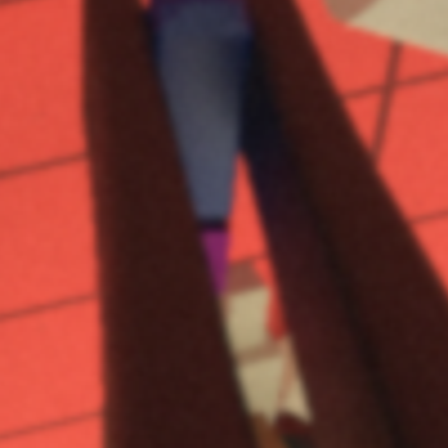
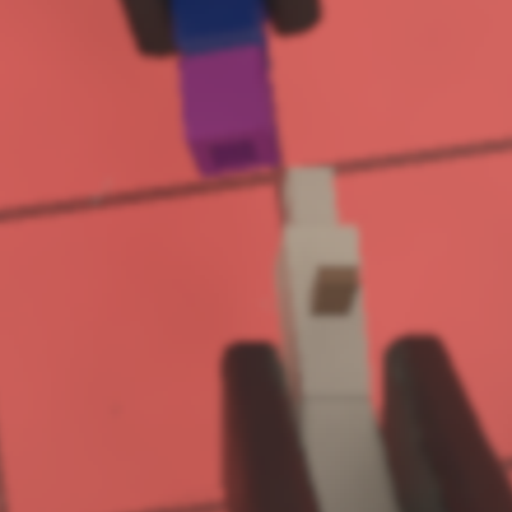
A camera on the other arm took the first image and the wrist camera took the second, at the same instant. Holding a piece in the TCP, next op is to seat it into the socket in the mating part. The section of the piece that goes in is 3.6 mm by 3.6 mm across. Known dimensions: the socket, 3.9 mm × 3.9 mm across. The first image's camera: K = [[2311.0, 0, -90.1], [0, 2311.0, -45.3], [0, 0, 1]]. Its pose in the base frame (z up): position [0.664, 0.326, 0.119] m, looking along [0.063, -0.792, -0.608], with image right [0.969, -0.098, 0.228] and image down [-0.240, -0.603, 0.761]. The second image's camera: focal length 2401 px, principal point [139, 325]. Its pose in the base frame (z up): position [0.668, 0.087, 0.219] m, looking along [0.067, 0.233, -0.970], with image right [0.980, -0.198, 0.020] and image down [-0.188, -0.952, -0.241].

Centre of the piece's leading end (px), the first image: [241, 278]
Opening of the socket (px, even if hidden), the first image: [177, 267]
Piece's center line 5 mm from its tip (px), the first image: [237, 318]
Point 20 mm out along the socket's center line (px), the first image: [165, 419]
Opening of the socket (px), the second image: [233, 153]
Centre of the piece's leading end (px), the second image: [307, 177]
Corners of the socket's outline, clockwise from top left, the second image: [207, 145], [252, 138], [259, 160], [215, 168]
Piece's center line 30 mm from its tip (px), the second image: [339, 498]
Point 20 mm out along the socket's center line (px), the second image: [253, 362]
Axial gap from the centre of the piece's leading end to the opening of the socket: 2.8 mm
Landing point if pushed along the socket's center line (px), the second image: [304, 149]
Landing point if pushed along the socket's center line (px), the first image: [244, 256]
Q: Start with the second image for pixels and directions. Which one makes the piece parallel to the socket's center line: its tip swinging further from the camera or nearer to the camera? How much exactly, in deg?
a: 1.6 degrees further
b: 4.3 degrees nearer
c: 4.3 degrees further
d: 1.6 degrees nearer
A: d
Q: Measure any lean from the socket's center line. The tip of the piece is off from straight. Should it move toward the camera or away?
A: toward
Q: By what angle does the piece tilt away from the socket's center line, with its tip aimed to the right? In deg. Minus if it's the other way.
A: 0.5
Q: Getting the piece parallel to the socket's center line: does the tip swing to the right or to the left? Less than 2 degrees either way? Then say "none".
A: none
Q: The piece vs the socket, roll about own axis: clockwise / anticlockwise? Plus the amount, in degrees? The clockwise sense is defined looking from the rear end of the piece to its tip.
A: Hard to tell from this view: somewhere between 27.0 degrees clockwise and 7.0 degrees anticlockwise. I'd look again from closer, or from another side.
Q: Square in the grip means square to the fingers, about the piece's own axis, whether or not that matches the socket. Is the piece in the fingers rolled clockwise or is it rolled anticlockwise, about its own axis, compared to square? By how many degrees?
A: Hard to tell from this view: probably between 27.0 degrees clockwise and 7.0 degrees anticlockwise. A closer look or another angle would help.
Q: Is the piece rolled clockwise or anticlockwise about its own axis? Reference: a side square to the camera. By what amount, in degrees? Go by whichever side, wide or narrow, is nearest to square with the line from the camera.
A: Hard to tell from this view: probably between 31.0 degrees clockwise and 19.0 degrees anticlockwise. I'd look again from closer, or from another side.
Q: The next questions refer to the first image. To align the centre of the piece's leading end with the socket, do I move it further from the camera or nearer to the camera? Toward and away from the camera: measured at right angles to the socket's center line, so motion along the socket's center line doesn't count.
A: Nearer
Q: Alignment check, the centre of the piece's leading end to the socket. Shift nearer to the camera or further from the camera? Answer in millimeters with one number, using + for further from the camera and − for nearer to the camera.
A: -2.3
